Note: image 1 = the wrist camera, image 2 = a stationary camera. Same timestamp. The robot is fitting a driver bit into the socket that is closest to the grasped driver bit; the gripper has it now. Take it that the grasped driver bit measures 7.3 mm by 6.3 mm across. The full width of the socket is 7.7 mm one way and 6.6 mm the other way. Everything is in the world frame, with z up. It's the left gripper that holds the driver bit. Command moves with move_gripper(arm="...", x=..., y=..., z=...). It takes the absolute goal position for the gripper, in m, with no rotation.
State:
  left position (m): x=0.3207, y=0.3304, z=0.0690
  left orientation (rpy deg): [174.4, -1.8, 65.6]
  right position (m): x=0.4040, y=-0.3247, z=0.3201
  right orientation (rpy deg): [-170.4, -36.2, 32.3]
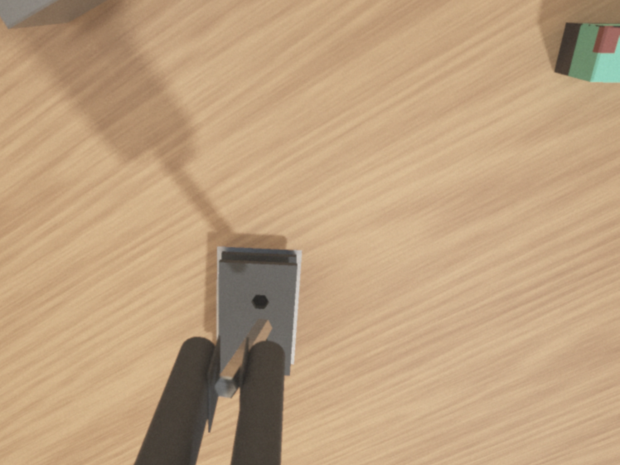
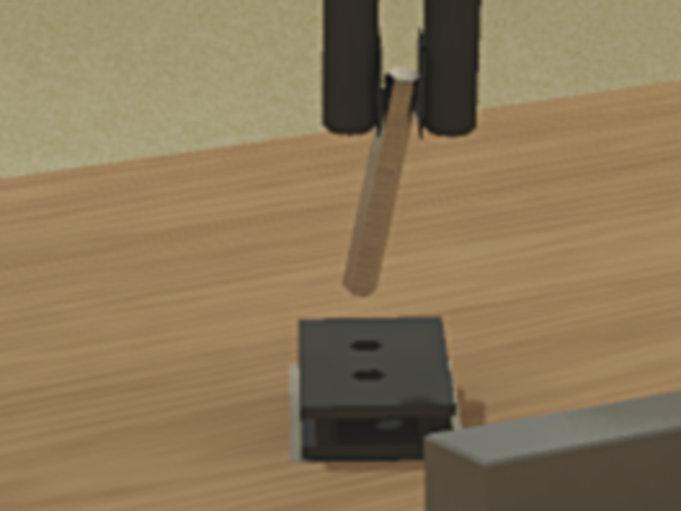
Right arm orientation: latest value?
[-170.4, -36.2, 32.3]
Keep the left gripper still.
move_gripper(arm="left", x=0.3207, y=0.3304, z=0.0690)
